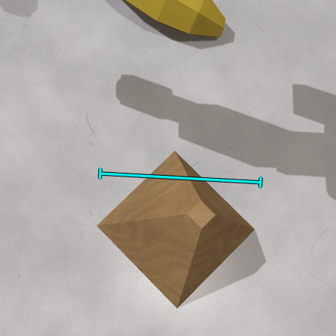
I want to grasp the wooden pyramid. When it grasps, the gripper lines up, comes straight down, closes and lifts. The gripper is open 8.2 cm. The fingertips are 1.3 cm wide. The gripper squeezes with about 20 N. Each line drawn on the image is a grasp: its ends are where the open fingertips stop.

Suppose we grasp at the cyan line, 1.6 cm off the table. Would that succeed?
No
